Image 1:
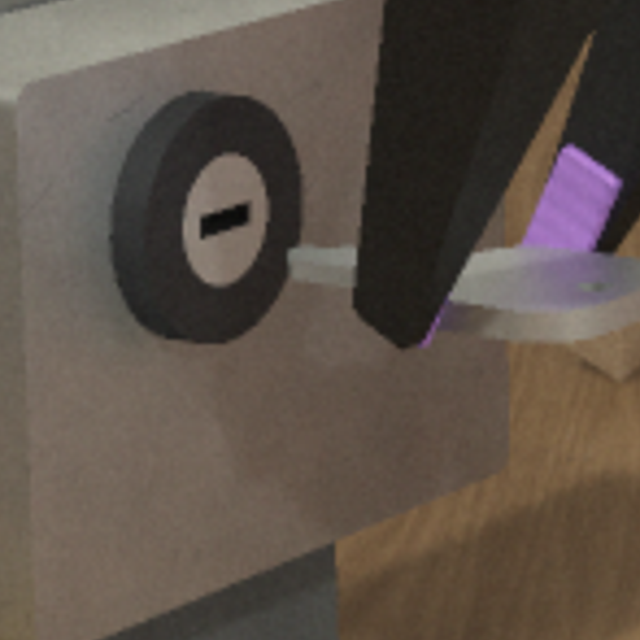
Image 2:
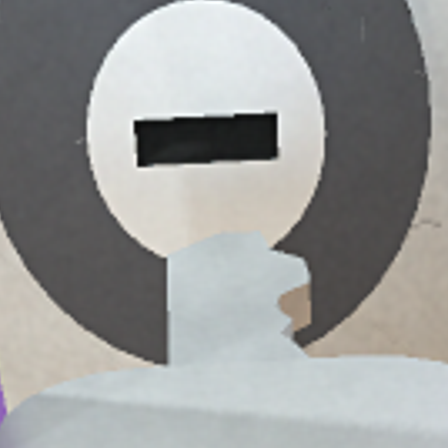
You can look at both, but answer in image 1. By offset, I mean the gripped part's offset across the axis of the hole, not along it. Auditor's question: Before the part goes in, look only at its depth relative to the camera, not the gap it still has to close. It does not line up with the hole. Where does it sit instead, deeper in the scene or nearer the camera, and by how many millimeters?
Deeper in the scene, 2.5 mm
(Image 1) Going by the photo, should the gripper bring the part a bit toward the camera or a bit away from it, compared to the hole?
A bit toward the camera, 2.5 mm.
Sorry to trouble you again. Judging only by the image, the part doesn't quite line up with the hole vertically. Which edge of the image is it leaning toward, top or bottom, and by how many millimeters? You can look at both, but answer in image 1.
Bottom, 3.0 mm
